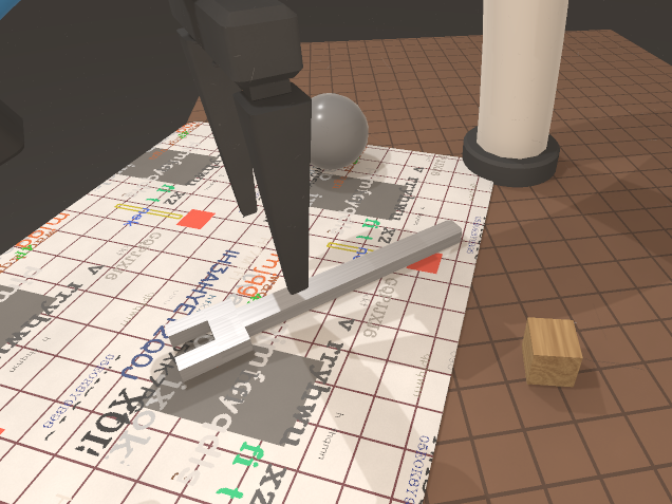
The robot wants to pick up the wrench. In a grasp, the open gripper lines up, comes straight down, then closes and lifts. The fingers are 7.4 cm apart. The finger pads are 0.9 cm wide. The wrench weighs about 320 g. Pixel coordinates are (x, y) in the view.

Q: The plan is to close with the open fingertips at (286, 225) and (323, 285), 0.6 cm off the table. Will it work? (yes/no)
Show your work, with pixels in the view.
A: Way in: a finger hits the wrench at (318, 282).
Answer: no
